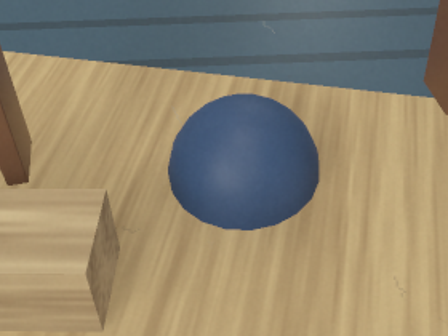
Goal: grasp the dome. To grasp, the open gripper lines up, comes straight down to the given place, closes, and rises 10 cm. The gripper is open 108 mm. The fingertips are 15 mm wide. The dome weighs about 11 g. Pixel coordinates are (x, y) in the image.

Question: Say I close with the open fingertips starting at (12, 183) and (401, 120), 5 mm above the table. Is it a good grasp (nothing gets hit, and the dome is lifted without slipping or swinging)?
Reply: Yes.
